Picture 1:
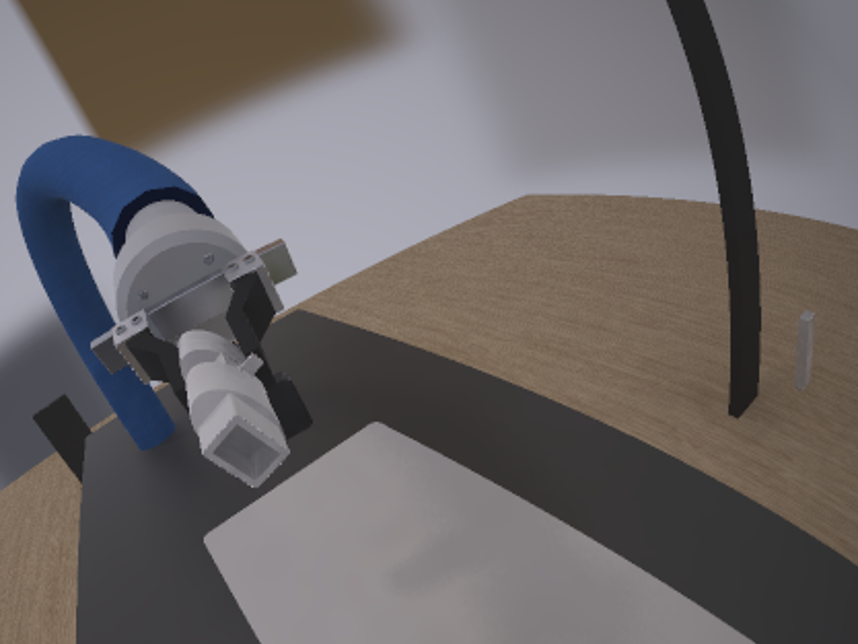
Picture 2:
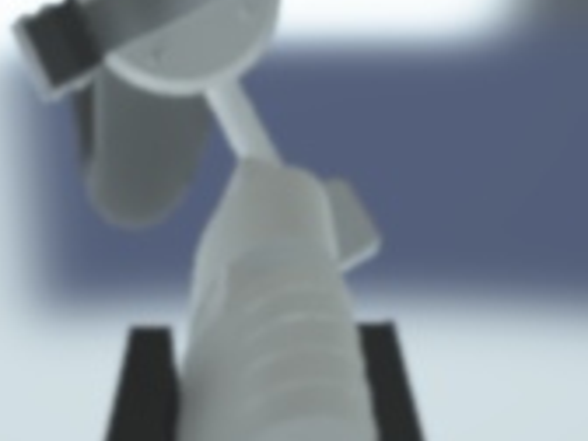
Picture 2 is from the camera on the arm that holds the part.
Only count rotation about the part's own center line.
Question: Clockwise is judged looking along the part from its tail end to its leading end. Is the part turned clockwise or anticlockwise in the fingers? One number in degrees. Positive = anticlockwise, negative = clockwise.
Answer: -23

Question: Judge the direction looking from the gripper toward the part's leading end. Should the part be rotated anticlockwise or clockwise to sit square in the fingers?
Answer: anticlockwise

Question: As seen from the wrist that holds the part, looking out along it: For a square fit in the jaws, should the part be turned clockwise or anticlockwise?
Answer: anticlockwise

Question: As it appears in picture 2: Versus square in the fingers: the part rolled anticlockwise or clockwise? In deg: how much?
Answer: 23° clockwise
